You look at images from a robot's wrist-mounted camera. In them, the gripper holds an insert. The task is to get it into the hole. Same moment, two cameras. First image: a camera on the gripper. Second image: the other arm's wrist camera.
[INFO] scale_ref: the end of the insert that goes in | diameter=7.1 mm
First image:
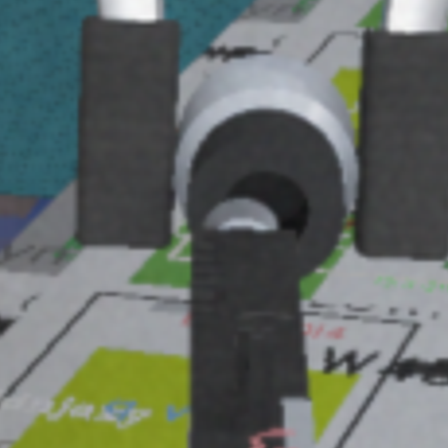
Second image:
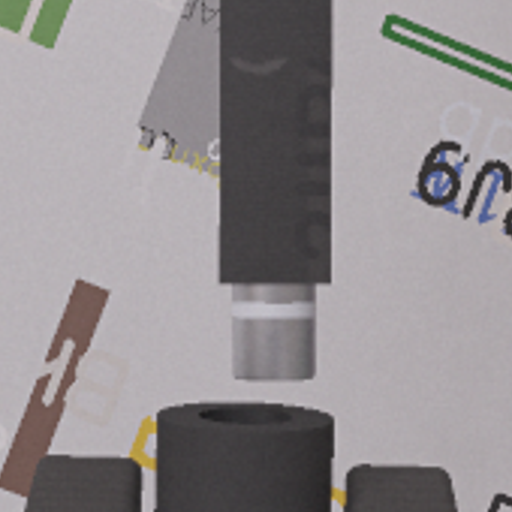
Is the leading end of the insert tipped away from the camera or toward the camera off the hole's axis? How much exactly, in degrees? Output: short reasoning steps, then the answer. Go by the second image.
If it were straight, the insert would be seen about 82° from end-on
It's seen about 86° from end-on
Its rear end leans 86 - 82 = 4° away from the camera, so its leading end points toward the camera
Final answer: Toward, 4 deg
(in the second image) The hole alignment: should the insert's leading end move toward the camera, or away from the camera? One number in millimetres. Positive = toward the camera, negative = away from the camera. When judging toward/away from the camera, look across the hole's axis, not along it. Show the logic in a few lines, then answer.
The second image: leading end at (274, 378), hole at (245, 416)
The first image: leading end at (240, 233), hole at (265, 212)
Let g be the gap along the axis, d the offset away from the second image's camera, and s the offset to the right in the second image
s ≈ 2.3 mm
In the second image it looks 3.3 mm out along the axis: 0.99 g + 0.17 d = 3.3
In the first image it looks 1.9 mm out along the axis: 0.32 g + 0.95 d - 0.04 s = 1.9
Solving: g = 3.2 mm, d = 1.0 mm
Final answer: 1.0
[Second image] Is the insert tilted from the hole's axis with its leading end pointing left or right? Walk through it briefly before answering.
Leading end at (274, 378)
30 mm back along its center line: (275, 20)
If it were straight, that would be at (286, 18)
The difference has a component of 10.6 px left
At about 12.04 px/mm, that's 10.6 / 12.04 = 0.9 mm
Its rear end leans asin(0.9 / 30) = 2° that way, so its leading end points right
Final answer: Right
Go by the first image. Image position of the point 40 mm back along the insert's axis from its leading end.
(248, 437)
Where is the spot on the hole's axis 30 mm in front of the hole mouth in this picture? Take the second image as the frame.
(257, 55)
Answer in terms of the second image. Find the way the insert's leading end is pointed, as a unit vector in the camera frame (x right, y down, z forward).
[0.00, 1.00, 0.06]
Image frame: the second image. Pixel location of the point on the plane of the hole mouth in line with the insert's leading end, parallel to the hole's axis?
(272, 414)
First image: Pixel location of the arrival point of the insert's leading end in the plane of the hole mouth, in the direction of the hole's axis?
(240, 221)
